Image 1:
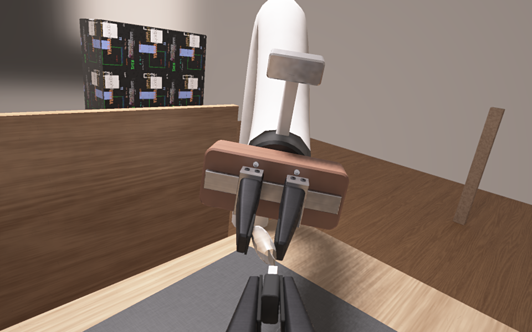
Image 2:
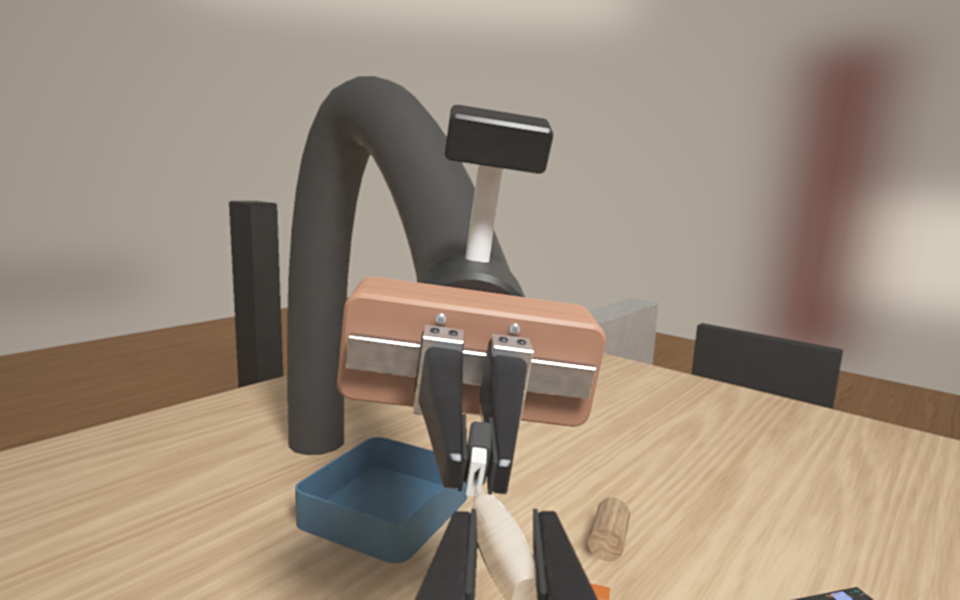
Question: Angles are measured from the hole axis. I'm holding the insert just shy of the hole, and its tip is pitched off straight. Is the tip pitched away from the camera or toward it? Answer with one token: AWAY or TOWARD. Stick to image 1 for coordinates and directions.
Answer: TOWARD
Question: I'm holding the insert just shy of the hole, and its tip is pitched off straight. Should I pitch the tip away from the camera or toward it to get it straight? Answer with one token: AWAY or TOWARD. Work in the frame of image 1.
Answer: AWAY
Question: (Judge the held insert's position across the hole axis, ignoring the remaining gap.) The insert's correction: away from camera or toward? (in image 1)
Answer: Away from the camera.
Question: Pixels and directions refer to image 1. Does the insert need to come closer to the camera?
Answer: No.
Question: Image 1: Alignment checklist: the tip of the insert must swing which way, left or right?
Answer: left
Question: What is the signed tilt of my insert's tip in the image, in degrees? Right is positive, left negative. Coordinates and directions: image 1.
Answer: 20°
